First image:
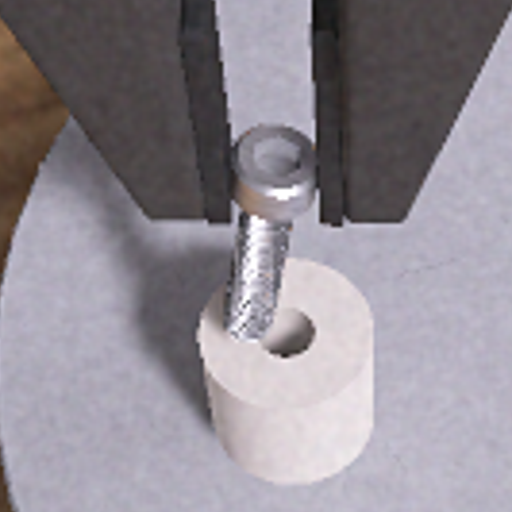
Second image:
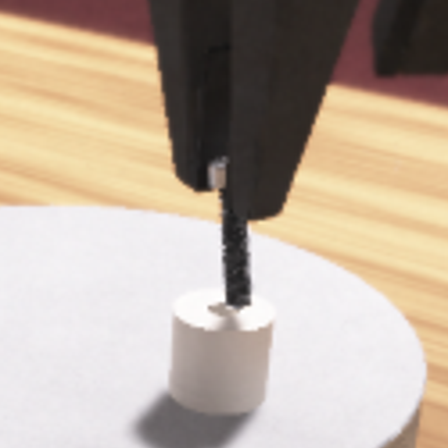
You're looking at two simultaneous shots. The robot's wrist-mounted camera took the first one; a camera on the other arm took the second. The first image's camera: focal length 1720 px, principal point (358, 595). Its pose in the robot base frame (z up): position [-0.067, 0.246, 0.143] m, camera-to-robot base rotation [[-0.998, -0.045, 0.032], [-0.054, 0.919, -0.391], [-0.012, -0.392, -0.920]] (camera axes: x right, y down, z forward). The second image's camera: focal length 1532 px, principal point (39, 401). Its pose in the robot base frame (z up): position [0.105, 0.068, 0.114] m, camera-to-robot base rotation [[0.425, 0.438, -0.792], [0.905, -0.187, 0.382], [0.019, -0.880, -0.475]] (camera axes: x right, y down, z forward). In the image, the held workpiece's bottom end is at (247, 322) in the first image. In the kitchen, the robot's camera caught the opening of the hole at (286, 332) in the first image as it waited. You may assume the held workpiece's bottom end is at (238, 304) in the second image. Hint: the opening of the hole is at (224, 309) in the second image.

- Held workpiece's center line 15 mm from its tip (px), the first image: (269, 202)
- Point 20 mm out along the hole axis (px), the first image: (271, 176)
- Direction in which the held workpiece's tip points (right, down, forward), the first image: [-0.16, 0.42, 0.89]
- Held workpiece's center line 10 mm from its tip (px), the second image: (235, 233)
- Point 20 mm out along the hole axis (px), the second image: (235, 172)
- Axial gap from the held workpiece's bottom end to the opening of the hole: 2 mm
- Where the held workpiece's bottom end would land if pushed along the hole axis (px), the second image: (237, 317)
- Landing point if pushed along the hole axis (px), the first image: (248, 334)

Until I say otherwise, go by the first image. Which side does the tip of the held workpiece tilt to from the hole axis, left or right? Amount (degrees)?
Left, 10°

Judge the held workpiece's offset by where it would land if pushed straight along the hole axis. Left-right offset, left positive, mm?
3 mm
